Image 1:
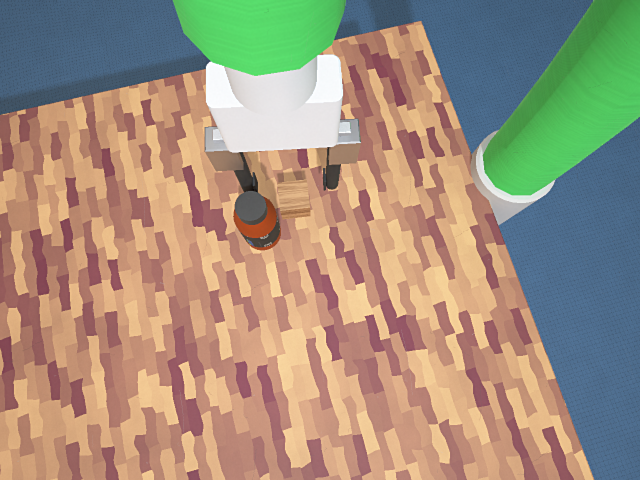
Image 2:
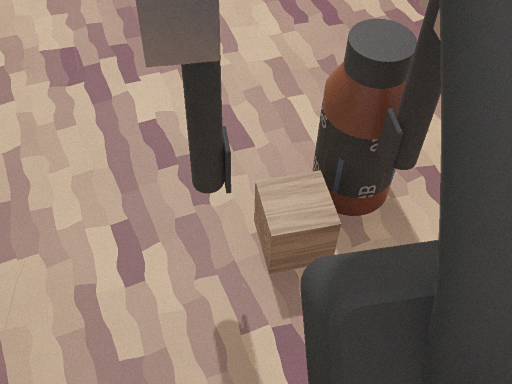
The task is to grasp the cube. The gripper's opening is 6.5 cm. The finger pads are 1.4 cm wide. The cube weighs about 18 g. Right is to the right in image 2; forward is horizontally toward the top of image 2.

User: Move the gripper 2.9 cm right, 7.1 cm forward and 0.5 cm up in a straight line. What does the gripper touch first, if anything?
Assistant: The bottle
